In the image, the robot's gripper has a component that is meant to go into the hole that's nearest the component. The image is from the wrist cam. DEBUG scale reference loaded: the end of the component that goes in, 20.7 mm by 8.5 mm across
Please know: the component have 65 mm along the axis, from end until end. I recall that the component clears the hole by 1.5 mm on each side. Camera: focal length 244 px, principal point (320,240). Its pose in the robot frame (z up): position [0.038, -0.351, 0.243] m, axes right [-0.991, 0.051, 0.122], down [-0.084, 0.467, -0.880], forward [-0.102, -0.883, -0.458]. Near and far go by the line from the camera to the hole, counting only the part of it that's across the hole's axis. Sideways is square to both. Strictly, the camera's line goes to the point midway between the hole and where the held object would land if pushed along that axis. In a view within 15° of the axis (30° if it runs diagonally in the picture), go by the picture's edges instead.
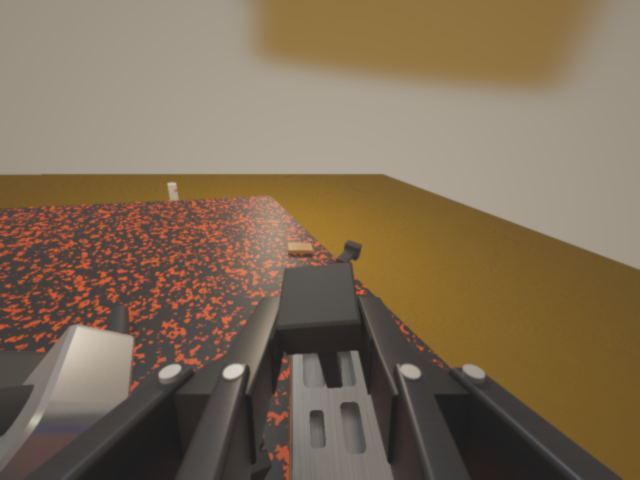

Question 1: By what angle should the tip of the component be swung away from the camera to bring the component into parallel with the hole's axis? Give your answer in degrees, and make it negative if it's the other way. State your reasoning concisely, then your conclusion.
Tip at (333,367)
50 mm back along its center line: (322,313)
If it were straight, that would be at (354,309)
The difference has a component of 13.4 px closer to the camera
At about 1.91 px/mm, that's 13.4 / 1.91 = 7.0 mm
Its rear end leans asin(7.0 / 50) = 8° that way, so its tip points farther from the camera
Answer: -8

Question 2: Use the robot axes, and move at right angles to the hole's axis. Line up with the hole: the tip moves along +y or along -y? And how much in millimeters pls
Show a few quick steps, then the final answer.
Move right ≈ 3.5 mm, along [-0.91, 0.41, -0.07]
Move farther from the camera ≈ -0.8 mm, along [-0.42, -0.90, 0.14]
y: 3.5 × 0.41 + -0.8 × -0.9 = 2.2 mm
Answer: +y, 2.2 mm

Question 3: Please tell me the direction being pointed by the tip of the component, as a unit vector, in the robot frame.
[-0.26, -0.18, -0.95]

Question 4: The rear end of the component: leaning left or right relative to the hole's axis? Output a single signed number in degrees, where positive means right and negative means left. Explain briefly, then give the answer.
Tip at (333,367)
50 mm back along its center line: (322,313)
If it were straight, that would be at (354,309)
The difference has a component of 27.8 px left
At about 2.42 px/mm, that's 27.8 / 2.42 = 11.5 mm
Its rear end leans asin(11.5 / 50) = 13° that way, so its tip points right
Answer: -13

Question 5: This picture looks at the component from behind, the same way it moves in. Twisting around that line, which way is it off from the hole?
Clockwise.

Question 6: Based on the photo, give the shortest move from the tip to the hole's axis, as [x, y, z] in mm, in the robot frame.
[-2.8, 2.1, -0.4]

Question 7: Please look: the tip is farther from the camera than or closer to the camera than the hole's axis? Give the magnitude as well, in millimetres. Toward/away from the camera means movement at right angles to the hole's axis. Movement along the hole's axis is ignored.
Farther, 0.8 mm
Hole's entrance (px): (317,428)
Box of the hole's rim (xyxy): [309, 409, 326, 448]
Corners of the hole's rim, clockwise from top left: (309,410), (323,409), (326,447), (310,448)
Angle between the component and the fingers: 64 deg
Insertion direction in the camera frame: [-0.14, 0.80, 0.59]
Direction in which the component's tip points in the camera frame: [0.13, 0.77, 0.62]
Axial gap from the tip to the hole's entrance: 89.6 mm
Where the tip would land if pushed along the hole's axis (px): (313,424)
